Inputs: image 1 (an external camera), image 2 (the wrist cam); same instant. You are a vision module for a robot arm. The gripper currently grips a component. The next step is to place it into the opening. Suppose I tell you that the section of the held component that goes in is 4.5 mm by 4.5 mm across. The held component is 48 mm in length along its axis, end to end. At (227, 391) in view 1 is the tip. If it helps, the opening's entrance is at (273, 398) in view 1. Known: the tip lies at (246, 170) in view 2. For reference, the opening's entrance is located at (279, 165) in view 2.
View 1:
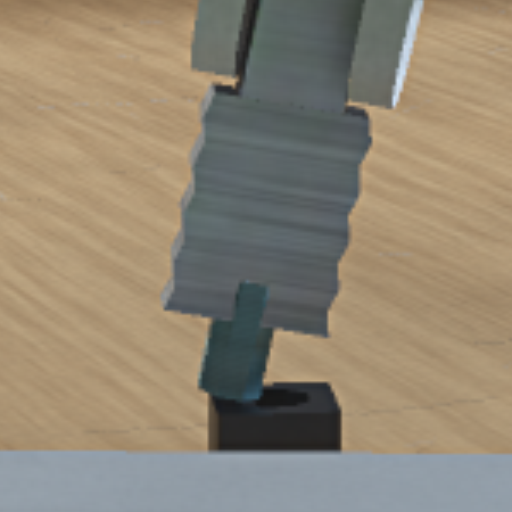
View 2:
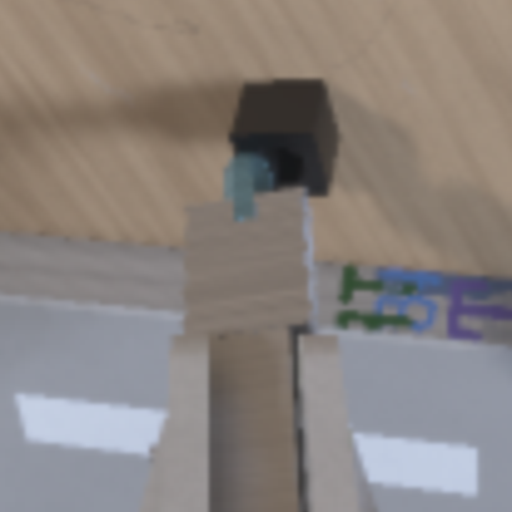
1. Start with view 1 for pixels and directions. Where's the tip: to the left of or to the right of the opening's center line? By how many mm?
3.3 mm left

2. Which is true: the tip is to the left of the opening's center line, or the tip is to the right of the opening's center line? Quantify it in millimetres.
3.3 mm left

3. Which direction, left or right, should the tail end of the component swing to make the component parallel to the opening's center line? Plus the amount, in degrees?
11.7° left
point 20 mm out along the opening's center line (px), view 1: (273, 126)
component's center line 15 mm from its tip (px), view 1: (270, 192)
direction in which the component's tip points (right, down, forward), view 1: [-0.15, 0.94, 0.30]
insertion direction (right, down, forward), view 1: [0.06, 0.96, 0.27]
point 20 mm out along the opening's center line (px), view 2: (243, 328)
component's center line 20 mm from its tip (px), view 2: (251, 331)
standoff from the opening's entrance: 0.6 mm
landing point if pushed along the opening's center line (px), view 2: (247, 165)
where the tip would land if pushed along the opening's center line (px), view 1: (227, 399)

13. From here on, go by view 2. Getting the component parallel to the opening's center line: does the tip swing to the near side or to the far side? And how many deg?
3.7° to the near side
